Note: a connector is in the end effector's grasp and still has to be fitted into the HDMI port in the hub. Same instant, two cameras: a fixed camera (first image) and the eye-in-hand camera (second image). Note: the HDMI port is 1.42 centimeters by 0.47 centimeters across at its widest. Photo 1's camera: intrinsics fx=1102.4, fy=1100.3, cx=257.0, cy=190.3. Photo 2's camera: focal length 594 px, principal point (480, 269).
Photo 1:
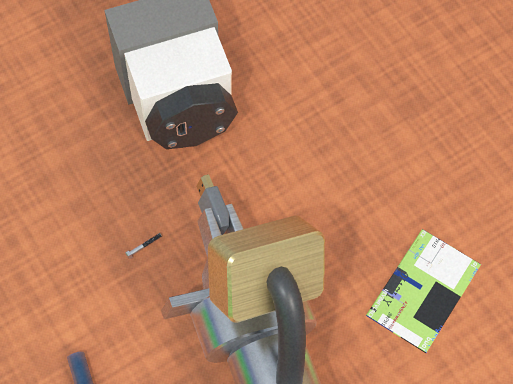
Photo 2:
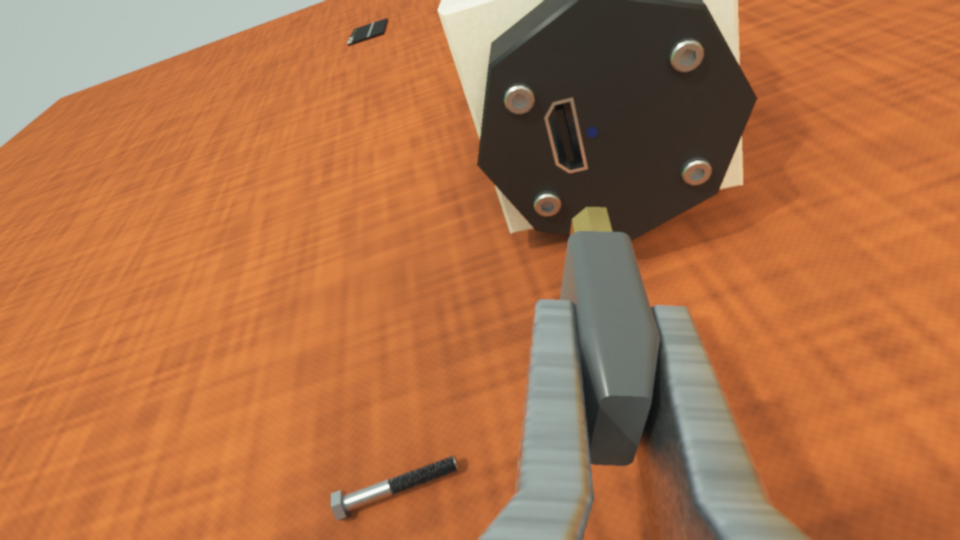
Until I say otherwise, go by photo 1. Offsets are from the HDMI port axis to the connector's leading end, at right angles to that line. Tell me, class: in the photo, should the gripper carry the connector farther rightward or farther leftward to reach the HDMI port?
It should carry it farther leftward.

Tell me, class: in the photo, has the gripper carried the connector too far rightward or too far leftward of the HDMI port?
It has carried it too far rightward.

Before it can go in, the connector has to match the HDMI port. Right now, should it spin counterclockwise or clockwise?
counterclockwise

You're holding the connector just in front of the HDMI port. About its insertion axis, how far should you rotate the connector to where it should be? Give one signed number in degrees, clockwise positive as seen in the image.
-18°

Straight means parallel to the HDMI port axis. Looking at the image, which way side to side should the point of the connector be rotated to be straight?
Right
